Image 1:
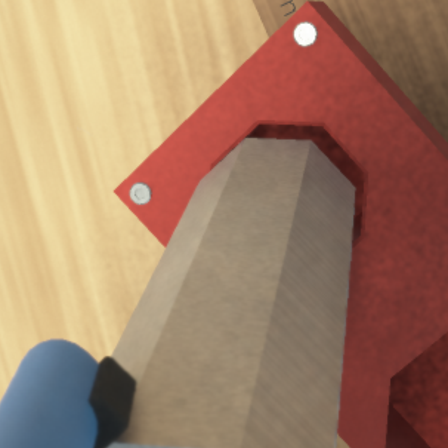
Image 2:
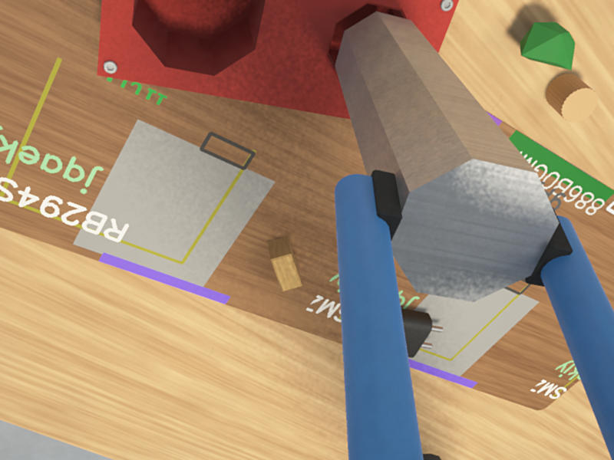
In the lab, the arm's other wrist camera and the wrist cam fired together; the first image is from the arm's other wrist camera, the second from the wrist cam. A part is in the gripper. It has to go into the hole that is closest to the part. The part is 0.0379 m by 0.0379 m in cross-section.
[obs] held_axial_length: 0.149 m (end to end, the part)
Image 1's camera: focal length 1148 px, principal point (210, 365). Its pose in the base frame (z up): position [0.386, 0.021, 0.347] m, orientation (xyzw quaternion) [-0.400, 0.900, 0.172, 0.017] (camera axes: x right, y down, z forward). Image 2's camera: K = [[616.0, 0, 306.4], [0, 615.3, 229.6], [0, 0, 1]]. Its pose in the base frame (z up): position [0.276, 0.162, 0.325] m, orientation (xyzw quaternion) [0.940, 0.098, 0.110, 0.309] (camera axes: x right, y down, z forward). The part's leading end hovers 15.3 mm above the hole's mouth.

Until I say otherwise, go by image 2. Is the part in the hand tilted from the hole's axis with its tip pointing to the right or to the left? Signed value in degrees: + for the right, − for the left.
6
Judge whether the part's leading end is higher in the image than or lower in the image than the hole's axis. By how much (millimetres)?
higher, 1.4 mm
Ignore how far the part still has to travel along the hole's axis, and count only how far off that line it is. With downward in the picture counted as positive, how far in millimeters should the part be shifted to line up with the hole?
+1.4 mm
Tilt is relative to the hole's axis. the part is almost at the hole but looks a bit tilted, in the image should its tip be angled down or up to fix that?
its tip should be angled up.
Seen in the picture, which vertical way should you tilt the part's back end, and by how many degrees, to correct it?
Down, 6°
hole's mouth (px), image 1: (287, 201)
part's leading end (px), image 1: (276, 215)
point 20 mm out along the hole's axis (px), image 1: (278, 214)
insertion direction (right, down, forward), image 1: [0.17, -0.30, 0.94]
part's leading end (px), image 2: (380, 58)
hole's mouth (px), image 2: (371, 48)
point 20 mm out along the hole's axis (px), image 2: (381, 65)
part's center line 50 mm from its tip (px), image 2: (400, 96)
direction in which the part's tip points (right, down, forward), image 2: [-0.05, -0.52, 0.85]
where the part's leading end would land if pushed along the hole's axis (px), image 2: (372, 45)
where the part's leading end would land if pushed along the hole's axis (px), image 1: (282, 205)
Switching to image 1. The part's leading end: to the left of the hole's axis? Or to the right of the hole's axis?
left
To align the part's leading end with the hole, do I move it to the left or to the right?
right
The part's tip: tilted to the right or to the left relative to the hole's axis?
left
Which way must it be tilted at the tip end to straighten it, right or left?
right
